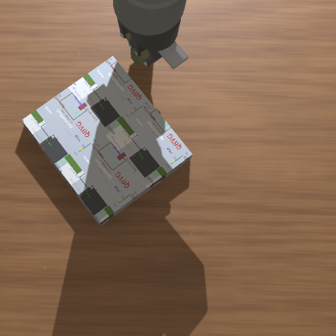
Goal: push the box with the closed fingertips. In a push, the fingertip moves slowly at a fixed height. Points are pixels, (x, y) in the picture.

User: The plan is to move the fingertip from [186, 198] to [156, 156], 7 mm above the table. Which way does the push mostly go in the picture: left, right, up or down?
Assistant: up

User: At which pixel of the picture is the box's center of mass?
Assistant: [106, 139]

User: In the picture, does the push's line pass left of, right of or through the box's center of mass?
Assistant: Right of it

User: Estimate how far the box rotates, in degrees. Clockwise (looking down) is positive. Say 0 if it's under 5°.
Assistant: -7
